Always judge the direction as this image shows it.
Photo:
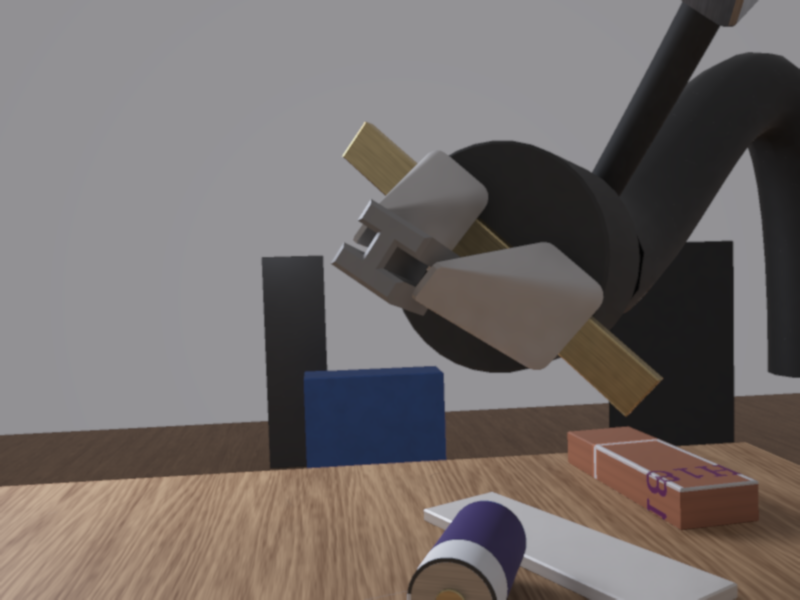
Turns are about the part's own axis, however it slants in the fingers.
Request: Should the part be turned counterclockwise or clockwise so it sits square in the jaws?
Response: Clockwise
